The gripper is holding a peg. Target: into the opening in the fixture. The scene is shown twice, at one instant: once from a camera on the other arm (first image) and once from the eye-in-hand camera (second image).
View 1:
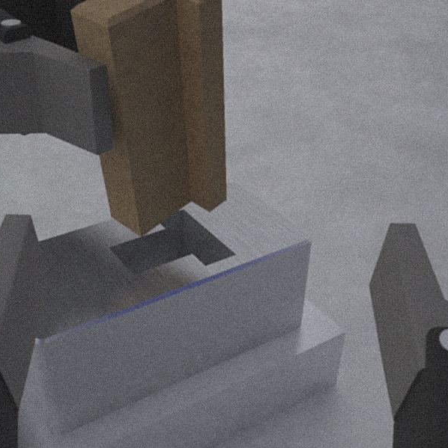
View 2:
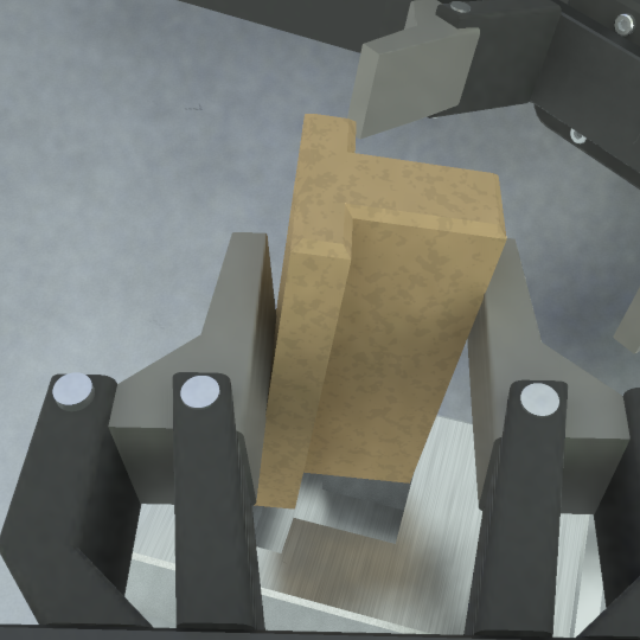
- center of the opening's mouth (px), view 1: (166, 245)
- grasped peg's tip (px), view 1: (161, 206)
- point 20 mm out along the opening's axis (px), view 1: (164, 187)
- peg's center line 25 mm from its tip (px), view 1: (152, 133)
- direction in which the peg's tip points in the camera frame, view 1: [0.04, 0.69, 0.72]
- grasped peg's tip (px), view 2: (334, 448)
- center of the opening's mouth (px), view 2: (328, 484)
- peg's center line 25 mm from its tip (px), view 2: (356, 362)
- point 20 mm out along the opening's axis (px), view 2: (324, 433)
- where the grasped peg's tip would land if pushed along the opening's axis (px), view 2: (336, 484)
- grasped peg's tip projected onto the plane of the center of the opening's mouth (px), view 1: (162, 247)

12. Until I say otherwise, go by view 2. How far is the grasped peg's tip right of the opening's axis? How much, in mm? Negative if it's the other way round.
1.5

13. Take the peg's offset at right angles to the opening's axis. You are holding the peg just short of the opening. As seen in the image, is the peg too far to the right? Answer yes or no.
Yes

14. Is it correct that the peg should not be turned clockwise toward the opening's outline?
No

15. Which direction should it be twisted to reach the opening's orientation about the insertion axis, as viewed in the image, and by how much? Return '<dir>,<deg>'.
clockwise,14

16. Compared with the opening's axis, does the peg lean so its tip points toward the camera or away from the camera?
toward

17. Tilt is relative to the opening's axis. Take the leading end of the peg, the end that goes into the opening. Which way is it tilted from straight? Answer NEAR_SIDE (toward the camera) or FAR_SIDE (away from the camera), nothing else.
NEAR_SIDE

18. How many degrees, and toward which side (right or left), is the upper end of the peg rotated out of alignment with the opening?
10° to the right

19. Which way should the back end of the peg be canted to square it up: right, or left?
It should be canted left.
